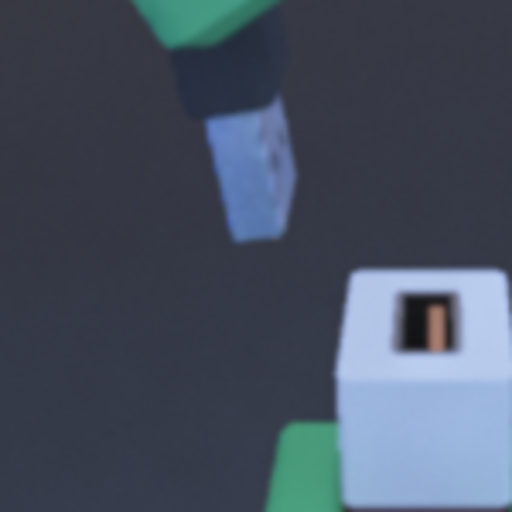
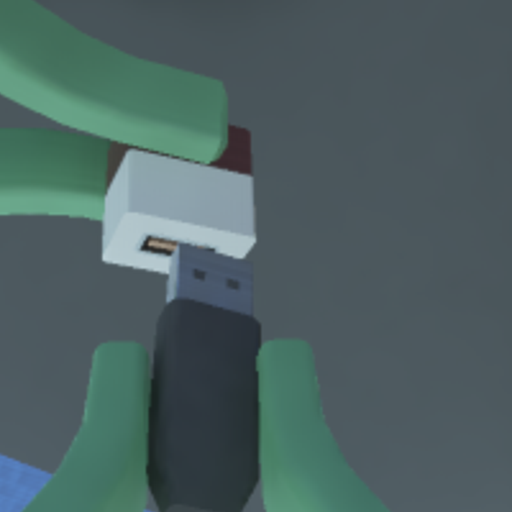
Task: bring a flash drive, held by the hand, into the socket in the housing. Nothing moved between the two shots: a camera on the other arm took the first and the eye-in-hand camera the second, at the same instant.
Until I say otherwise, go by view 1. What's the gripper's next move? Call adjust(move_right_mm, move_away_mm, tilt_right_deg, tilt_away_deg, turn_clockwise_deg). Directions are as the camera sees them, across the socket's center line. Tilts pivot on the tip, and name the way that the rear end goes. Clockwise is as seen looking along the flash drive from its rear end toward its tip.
adjust(14.4, -1.6, 8, 5, 0)
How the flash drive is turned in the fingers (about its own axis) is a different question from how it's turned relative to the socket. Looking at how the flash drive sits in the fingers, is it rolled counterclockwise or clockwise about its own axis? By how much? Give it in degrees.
Clockwise, 22 deg
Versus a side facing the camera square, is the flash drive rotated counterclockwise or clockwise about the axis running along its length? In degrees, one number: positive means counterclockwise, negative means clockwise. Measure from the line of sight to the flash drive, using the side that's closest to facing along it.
-12
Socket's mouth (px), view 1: (427,321)
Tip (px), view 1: (265,209)
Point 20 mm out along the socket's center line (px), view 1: (426,114)
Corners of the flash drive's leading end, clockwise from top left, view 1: (249,183), (296,177), (283,237), (233,243)
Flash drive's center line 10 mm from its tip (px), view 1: (244,108)
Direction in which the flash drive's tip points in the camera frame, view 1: [0.13, 0.78, 0.61]
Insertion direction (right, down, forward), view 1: [0.00, 0.85, 0.53]
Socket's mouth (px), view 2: (177,249)
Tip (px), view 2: (211,260)
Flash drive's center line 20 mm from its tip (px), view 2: (206,367)
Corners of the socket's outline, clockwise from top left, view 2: (147,234), (216,248), (206,263), (138,250)
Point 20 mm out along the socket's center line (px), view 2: (177,353)
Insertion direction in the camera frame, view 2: [-0.01, -0.89, 0.45]
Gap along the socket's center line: 11.1 mm
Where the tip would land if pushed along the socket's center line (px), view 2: (210,201)
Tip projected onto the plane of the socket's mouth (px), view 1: (272,319)
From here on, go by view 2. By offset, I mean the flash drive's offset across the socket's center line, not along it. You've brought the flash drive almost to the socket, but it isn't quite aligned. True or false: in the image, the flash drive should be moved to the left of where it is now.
True
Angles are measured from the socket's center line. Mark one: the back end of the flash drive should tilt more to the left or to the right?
right
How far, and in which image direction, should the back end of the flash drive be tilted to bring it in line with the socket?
3° to the right
